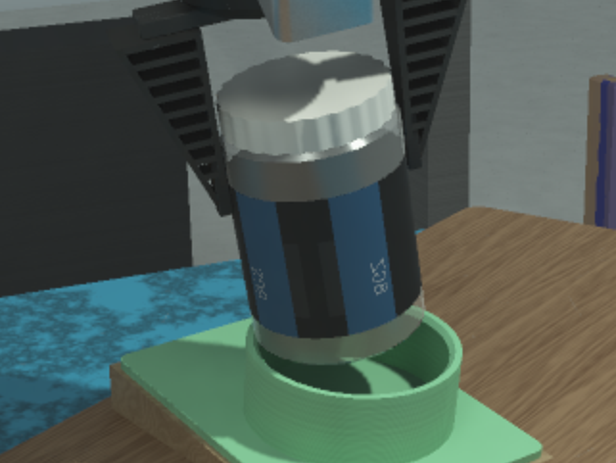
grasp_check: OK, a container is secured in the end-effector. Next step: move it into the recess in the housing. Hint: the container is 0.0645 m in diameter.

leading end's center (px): [339, 321]
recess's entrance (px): [354, 342]
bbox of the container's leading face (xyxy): [260, 280, 419, 365]
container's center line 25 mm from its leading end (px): [330, 263]
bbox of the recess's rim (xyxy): [258, 298, 449, 391]
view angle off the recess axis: 61 deg
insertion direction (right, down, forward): [-0.04, 0.89, 0.46]
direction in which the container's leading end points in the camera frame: [0.15, 0.86, 0.49]
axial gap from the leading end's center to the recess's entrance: 6.2 mm
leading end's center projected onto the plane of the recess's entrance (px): [338, 335]

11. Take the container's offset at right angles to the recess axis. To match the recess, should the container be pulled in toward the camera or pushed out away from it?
Pulled in

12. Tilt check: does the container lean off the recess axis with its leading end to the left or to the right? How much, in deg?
11 deg right

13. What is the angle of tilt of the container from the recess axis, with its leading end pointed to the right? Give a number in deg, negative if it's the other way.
+11

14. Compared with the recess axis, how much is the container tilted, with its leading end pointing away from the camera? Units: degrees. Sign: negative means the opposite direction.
+3

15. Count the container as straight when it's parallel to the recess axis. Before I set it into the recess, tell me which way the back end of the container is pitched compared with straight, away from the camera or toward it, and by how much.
Toward the camera by 3°
